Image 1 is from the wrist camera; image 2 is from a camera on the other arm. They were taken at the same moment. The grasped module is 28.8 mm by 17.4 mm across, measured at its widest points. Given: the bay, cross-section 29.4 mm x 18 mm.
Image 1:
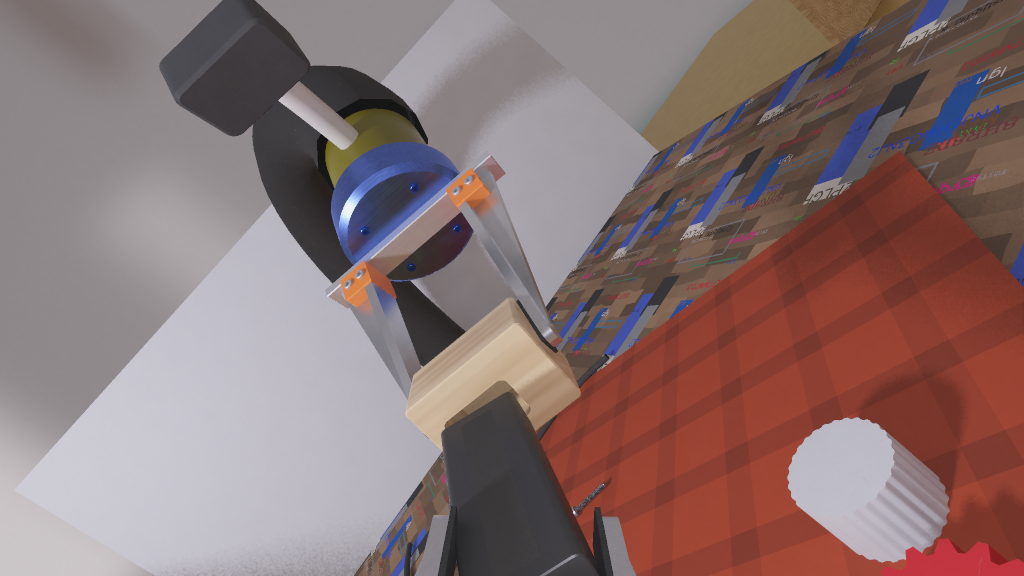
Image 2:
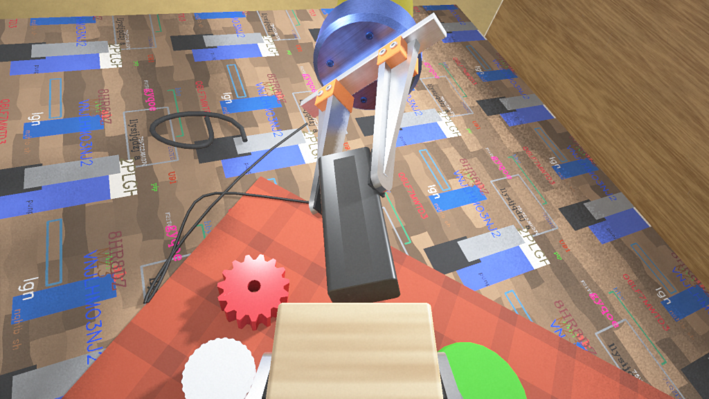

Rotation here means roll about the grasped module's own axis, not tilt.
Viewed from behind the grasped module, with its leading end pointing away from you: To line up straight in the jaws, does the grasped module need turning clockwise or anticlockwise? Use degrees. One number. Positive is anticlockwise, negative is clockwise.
-29

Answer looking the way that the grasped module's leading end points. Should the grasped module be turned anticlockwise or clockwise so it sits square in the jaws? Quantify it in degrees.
clockwise, 29 deg

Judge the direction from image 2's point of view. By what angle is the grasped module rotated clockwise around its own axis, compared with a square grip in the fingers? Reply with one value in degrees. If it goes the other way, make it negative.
29

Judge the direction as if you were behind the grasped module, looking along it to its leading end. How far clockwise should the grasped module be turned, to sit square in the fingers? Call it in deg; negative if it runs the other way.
29
